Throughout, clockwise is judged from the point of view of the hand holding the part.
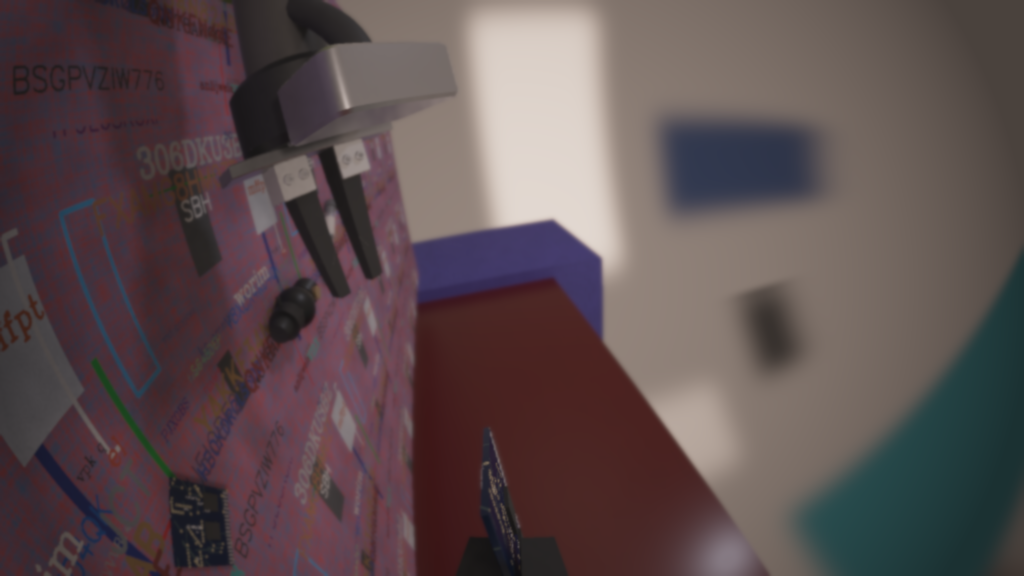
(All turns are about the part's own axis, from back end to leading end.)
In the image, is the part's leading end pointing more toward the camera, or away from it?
Away
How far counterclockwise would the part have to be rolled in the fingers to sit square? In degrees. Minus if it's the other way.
-14
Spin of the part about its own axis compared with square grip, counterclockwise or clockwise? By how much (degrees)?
14 degrees counterclockwise
